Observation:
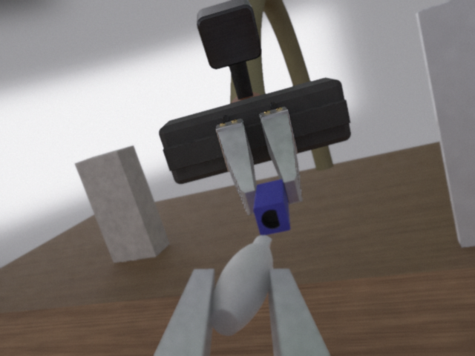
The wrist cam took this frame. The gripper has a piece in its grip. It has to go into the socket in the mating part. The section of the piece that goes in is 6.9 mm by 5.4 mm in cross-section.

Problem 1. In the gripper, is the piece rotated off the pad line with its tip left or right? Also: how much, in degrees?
Right, 18 degrees
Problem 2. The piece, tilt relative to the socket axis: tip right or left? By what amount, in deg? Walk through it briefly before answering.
Tip at (264, 244)
30 mm back along its center line: (234, 303)
If it were straight, that would be at (261, 301)
The difference has a component of 27.3 px left
At about 3.92 px/mm, that's 27.3 / 3.92 = 7.0 mm
Its rear end leans asin(7.0 / 30) = 13° that way, so its tip points right
Answer: Right, 13 degrees
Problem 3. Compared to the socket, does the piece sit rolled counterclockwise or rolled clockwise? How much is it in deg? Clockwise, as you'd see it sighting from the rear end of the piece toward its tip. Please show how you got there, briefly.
Across its tip, its midline runs from (256, 241) to (272, 246)
Matched to the socket, that would run from (256, 244) to (272, 243)
So it's rolled about 25° clockwise
Answer: Clockwise, 25 degrees
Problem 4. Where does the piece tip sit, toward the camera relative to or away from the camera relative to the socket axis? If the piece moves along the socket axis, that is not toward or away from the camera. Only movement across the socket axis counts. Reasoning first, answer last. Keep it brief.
Tip at (264, 244), socket at (271, 219)
Gap along the axis ≈ 8.8 mm
Pushed straight in, it lands at (265, 231)
Its miss has a component of 12.9 px away from the camera
Scale that way ≈ 2.61 px/mm
Offset = 12.9 / 2.61 = 4.9 mm
Answer: Away
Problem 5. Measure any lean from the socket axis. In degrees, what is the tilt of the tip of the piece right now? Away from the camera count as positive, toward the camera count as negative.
-3°
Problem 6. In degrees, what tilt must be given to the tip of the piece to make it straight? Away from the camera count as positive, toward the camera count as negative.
+3°
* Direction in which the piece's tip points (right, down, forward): [0.31, -0.36, 0.88]
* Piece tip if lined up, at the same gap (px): (271, 230)
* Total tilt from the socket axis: 14 degrees
